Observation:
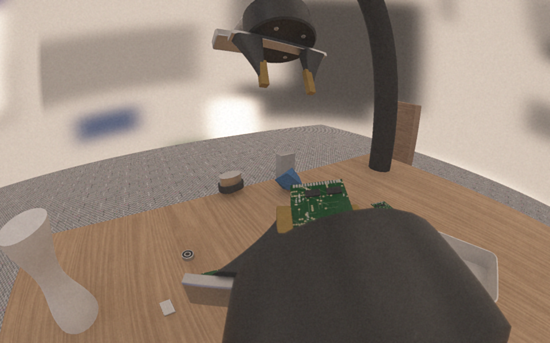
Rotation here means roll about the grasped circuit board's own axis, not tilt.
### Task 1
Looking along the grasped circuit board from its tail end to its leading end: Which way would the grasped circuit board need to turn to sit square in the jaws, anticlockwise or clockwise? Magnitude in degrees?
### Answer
clockwise, 9.7°

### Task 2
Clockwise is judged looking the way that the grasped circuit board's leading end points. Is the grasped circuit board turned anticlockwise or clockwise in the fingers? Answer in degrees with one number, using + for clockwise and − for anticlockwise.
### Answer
-9.7

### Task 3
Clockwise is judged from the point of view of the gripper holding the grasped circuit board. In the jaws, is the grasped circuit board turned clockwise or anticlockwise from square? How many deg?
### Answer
anticlockwise, 9.7°
